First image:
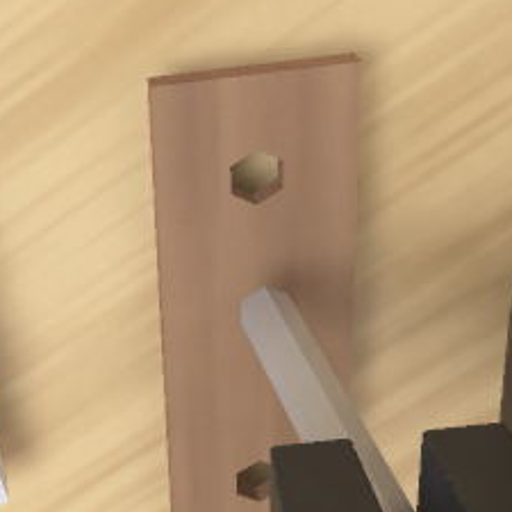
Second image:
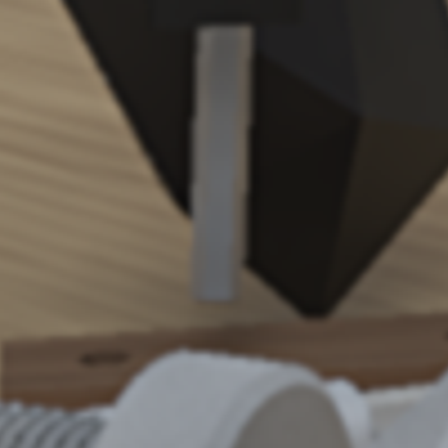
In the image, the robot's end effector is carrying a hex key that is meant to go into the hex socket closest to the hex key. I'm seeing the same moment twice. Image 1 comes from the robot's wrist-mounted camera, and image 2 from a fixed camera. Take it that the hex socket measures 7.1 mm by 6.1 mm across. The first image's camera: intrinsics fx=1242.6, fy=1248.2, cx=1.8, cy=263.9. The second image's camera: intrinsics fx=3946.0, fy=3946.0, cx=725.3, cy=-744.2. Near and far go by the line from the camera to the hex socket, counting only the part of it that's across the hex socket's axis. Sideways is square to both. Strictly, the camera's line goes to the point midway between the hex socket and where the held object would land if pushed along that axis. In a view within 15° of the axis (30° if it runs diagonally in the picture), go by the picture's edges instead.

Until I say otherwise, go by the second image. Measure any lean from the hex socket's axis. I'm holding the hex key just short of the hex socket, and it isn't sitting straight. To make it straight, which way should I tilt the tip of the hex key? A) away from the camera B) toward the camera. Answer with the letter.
A

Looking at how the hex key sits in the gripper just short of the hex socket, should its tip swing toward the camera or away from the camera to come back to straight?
Its tip should swing 4° away from the camera.

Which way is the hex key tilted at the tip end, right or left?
Left

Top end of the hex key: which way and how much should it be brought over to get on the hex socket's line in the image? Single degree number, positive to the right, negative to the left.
-3°

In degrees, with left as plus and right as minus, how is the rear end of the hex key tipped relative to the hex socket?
-3°

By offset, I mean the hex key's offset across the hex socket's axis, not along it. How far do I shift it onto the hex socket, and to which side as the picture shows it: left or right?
13.5 mm to the left
